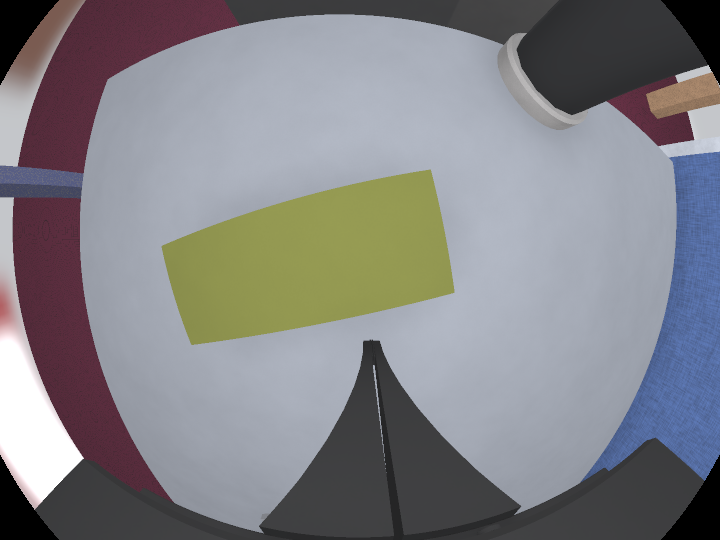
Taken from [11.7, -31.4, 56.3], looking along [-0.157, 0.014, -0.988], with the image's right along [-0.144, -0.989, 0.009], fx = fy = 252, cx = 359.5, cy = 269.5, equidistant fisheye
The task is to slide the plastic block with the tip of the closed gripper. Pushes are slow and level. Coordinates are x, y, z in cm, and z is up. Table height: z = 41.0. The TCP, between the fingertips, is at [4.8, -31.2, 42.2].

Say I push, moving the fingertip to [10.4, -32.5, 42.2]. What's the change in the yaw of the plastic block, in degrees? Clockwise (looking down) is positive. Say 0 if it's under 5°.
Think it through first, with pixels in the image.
The push goes from [371, 344] to [380, 249].
In the image, it goes mostly up.
The center of mass is at [299, 261].
The push's line passes right of the center of mass.
Pushing up, right of the center of mass, turns it counterclockwise.
Answer: -20

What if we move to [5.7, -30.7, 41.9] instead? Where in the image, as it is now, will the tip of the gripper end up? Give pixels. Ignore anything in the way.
[360, 329]

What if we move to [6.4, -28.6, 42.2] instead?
[325, 325]
